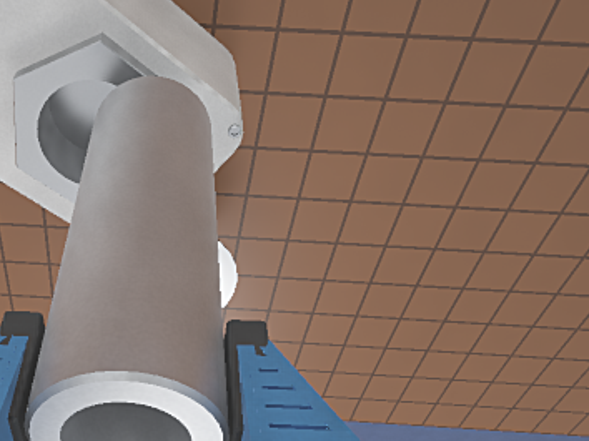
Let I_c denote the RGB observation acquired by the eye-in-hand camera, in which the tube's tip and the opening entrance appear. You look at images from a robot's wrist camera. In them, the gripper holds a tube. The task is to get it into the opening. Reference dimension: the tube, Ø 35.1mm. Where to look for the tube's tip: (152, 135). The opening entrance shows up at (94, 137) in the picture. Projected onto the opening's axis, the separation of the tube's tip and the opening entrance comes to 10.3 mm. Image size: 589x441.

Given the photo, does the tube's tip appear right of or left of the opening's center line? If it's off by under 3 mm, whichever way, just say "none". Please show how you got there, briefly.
Tip at (152, 135), opening at (94, 137)
Gap along the axis ≈ 10.3 mm
Pushed straight in, it lands at (153, 119)
Its miss has a component of 55.9 px right
Scale that way ≈ 3.2 px/mm
Offset = 55.9 / 3.2 = 17.5 mm
Answer: Right
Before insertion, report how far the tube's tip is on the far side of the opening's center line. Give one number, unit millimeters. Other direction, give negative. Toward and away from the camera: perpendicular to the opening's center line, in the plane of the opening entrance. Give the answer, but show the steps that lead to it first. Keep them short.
Tip at (152, 135), opening at (94, 137)
Gap along the axis ≈ 10.3 mm
Pushed straight in, it lands at (153, 119)
Its miss has a component of 28.5 px toward the camera
Scale that way ≈ 3.0 px/mm
Offset = 28.5 / 3.0 = 9.5 mm
Answer: -9.5
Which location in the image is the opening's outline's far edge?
(88, 186)
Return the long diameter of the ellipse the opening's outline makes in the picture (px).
116
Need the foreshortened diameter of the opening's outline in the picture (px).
105
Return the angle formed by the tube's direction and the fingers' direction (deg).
0
